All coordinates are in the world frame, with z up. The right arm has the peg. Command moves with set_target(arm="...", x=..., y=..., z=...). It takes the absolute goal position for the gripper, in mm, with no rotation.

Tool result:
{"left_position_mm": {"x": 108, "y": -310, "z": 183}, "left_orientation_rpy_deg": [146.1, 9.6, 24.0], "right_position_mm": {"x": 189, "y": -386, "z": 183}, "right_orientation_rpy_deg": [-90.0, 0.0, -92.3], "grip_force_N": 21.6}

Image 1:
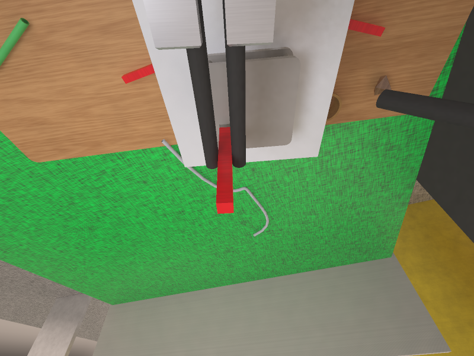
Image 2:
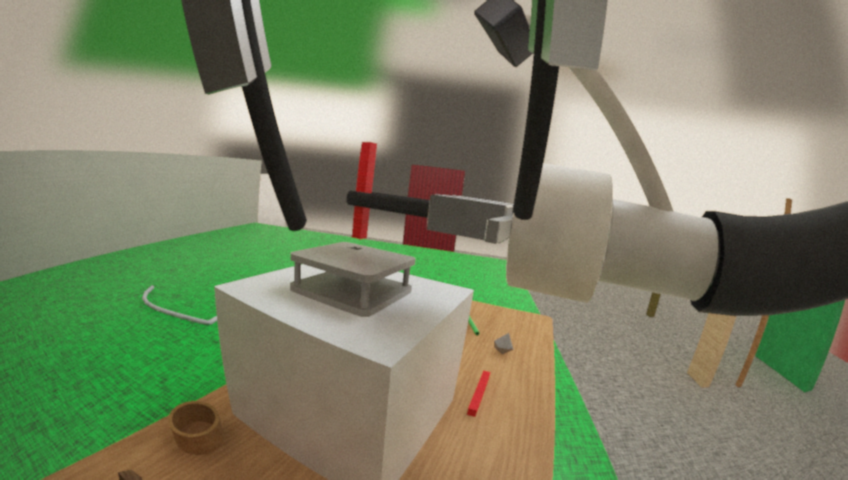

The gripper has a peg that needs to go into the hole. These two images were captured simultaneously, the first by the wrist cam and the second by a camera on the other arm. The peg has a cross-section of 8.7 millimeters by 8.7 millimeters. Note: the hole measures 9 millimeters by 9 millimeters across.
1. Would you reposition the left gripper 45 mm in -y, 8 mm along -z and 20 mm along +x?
set_target(arm="left", x=128, y=-355, z=175)
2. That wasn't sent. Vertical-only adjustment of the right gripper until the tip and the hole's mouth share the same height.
set_target(arm="right", x=189, y=-386, z=174)
